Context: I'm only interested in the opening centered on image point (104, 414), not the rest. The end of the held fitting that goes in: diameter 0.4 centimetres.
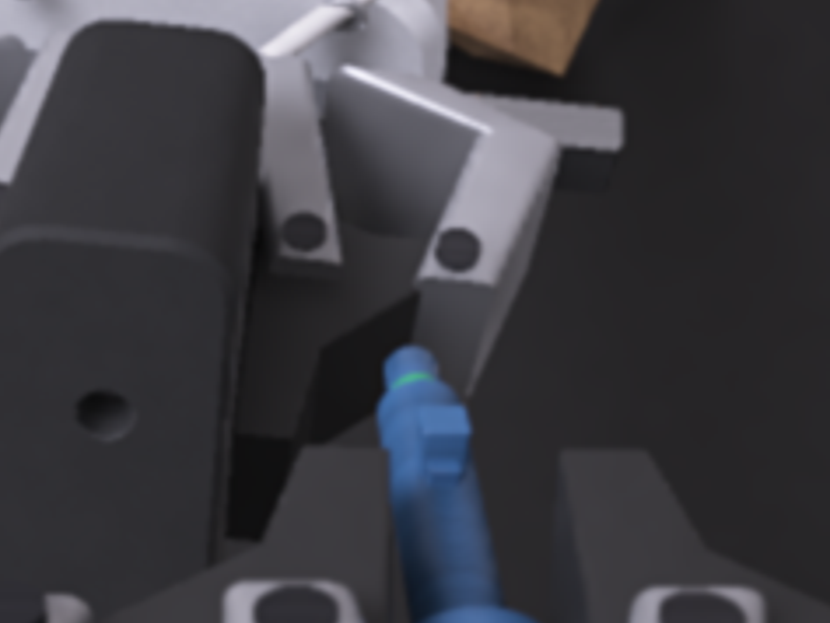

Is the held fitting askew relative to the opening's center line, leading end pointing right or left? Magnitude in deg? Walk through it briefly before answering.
Leading end at [410, 367]
20 mm back along its center line: [442, 532]
If it were straight, that would be at [414, 532]
The difference has a component of 27.5 px right
At about 14.82 px/mm, that's 27.5 / 14.82 = 1.9 mm
Its rear end leans asin(1.9 / 20) = 5° that way, so its leading end points left
Final answer: left, 5°
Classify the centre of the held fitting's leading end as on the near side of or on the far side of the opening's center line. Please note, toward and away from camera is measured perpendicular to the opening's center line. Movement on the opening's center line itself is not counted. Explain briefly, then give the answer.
Leading end at [410, 367], opening at [104, 414]
Gap along the axis ≈ 0.3 mm
Pushed straight in, it lands at [410, 365]
Its miss has a component of 82.8 px to the near side
Scale that way ≈ 10.55 px/mm
Offset = 82.8 / 10.55 = 7.8 mm
Final answer: near side
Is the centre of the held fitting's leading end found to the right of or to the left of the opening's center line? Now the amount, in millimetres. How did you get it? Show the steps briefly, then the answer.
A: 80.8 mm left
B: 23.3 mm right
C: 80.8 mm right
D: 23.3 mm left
Leading end at [410, 367], opening at [104, 414]
Gap along the axis ≈ 0.3 mm
Pushed straight in, it lands at [410, 365]
Its miss has a component of 298.7 px right
Scale that way ≈ 12.81 px/mm
Offset = 298.7 / 12.81 = 23.3 mm
Final answer: B
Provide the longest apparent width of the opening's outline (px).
58 px
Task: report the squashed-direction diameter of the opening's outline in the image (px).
46 px
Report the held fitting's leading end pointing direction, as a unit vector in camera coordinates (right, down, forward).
[-0.07, -0.54, 0.84]
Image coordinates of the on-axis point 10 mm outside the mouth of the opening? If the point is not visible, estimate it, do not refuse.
[85, 492]
